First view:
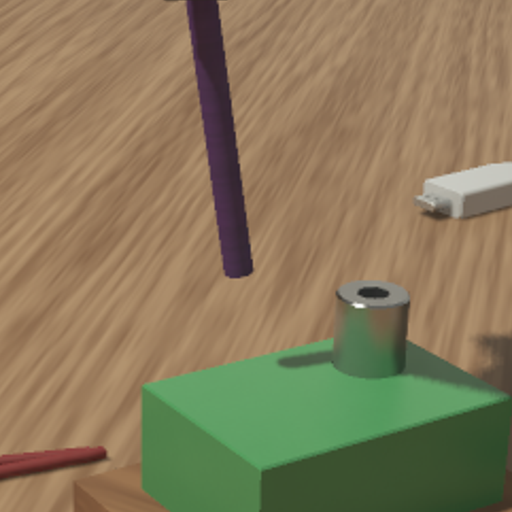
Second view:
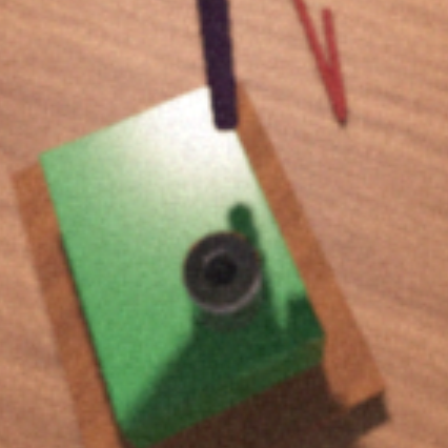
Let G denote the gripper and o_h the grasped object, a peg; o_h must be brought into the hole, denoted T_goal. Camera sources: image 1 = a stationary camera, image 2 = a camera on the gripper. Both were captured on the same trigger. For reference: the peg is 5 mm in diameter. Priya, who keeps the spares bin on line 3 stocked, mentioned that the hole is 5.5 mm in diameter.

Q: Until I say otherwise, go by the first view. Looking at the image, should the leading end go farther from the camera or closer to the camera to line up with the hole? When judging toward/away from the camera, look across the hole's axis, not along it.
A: Farther

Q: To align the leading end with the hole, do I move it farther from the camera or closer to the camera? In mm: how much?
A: Farther, 4.9 mm

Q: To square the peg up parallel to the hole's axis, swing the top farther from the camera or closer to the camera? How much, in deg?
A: Farther, 2°

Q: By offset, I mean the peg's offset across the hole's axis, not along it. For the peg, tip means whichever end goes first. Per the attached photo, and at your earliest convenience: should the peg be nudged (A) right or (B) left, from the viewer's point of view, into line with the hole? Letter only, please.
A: A
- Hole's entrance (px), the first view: x=373, y=292
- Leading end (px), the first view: x=238, y=272
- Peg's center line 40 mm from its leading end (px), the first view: x=206, y=34
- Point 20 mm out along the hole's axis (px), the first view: x=380, y=179
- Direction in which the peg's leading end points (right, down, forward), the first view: [0.12, 0.88, 0.46]
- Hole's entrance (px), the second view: x=220, y=269
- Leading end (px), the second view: x=224, y=122
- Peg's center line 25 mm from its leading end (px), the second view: x=215, y=25
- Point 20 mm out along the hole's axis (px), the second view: x=211, y=225
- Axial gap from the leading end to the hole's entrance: 4.5 mm
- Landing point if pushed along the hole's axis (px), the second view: x=226, y=133
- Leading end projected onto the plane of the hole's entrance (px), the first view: x=238, y=297

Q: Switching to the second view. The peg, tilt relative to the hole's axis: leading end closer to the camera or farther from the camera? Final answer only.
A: Closer
